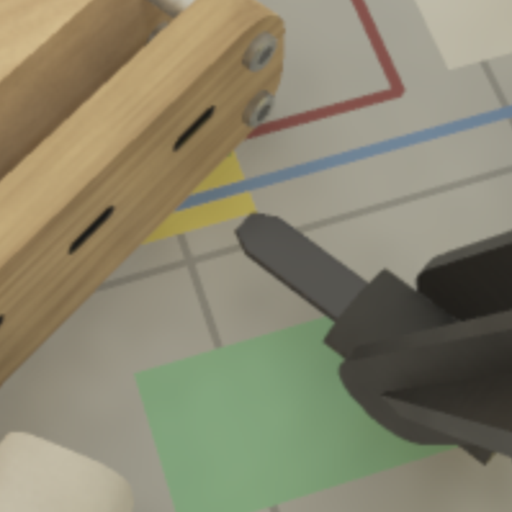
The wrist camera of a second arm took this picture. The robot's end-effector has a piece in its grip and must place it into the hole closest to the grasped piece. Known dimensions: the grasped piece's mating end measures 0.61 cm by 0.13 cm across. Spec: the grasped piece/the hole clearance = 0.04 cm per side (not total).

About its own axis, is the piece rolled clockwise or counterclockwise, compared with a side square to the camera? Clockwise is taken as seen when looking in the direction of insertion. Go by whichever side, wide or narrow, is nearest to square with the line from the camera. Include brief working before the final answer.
Across its leading end, its midline runs from [234, 231] to [252, 212]
Square to the camera, that would run from [235, 233] to [252, 210]
So it's rolled about 23° clockwise
=> clockwise

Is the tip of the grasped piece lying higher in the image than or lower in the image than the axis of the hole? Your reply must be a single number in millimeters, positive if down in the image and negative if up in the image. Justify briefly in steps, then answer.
Leading end at [243, 222], hole at [194, 128]
Gap along the axis ≈ 10.9 mm
Pushed straight in, it lands at [171, 168]
Its miss has a component of 46.0 px down in the image
Scale that way ≈ 8.73 px/mm
Offset = 46.0 / 8.73 = 5.3 mm
=> 5.3
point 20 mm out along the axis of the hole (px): [332, 228]
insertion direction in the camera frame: [-0.76, -0.54, 0.35]
